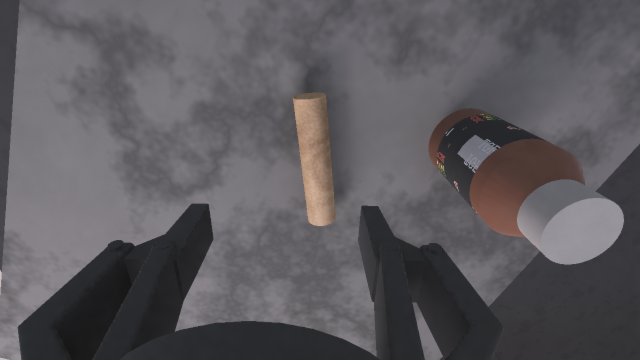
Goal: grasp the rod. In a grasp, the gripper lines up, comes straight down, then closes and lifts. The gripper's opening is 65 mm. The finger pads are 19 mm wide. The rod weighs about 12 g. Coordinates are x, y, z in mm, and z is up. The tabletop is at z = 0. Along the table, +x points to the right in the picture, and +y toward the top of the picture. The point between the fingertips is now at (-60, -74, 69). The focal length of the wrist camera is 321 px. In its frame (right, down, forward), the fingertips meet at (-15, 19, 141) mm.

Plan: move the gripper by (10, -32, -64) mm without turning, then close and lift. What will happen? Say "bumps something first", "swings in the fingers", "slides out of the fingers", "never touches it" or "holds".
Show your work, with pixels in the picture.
Open fingertips: (260, 209) and (358, 210)
Their height above the table: 5 mm
Way in: clear.
The fingers overlap it by 13 mm from their tips.
Width at the pads: 17 mm
Once gripped, the pads press on it head-on.
Weight: about 12 g
Center of mass: (316, 162), 35 mm horizontally from the middle of where it's gripped
The pads can hold that.
Answer: holds

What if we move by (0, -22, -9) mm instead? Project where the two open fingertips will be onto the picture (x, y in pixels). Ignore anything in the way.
(222, 249) and (354, 250)
